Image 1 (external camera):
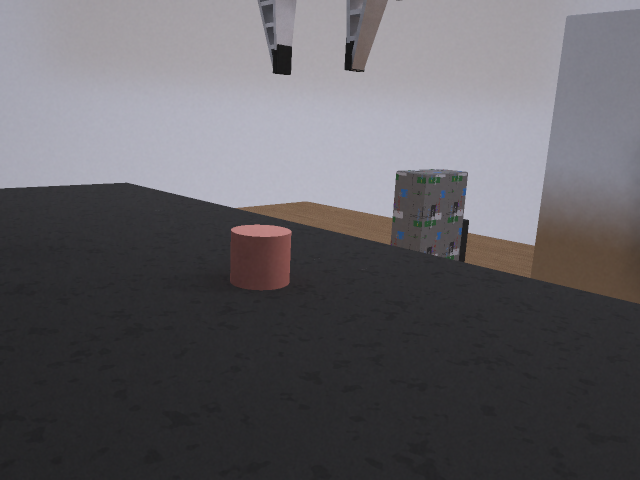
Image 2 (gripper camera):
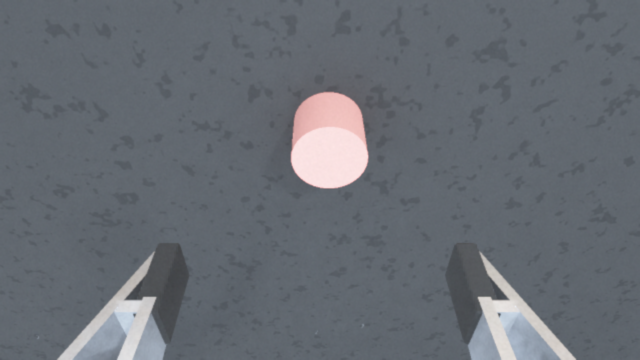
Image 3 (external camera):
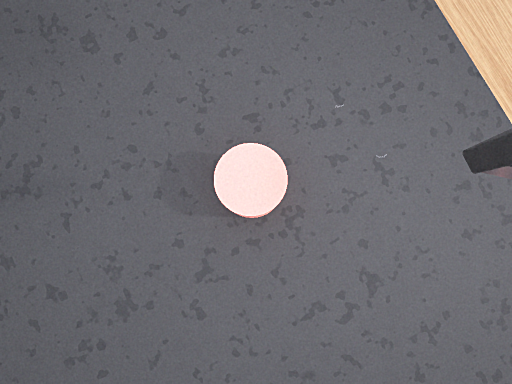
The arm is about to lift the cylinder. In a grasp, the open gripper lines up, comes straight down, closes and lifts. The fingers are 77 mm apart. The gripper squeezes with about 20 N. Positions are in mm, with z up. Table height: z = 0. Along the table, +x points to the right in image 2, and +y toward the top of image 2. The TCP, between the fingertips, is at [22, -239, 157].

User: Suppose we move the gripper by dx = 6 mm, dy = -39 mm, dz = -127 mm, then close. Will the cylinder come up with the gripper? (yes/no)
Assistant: yes
